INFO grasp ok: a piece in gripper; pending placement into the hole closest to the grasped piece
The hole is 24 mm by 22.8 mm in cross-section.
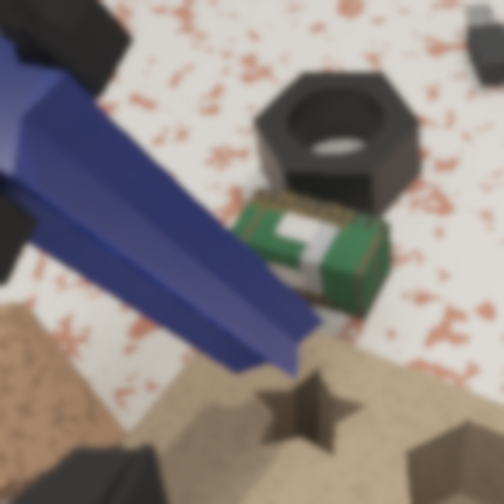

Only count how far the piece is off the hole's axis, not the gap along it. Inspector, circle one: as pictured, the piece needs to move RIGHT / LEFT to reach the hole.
Right
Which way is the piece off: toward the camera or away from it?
Away from the camera, 3.7 mm.
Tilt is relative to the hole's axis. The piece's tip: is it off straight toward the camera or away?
Away, by 29°.
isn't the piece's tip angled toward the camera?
no
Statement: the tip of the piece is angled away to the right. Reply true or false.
true
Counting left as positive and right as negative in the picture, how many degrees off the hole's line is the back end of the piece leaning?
17°
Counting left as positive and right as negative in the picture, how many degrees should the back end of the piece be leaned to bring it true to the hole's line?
-17°
